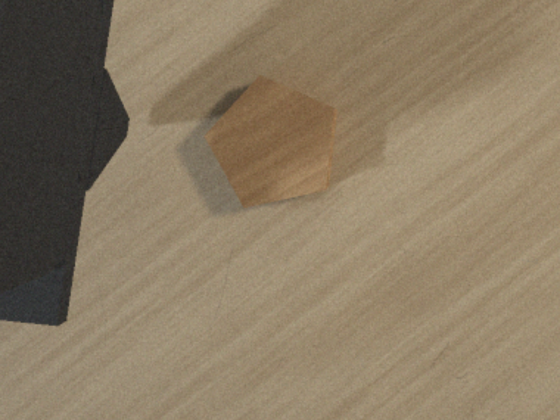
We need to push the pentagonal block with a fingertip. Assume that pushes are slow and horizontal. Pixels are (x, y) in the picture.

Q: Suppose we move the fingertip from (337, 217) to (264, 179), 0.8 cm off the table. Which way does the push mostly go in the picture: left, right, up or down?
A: left

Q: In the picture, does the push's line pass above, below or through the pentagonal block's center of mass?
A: Below it

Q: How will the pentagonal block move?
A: It slides, and turns clockwise by about 20° (seen from above).
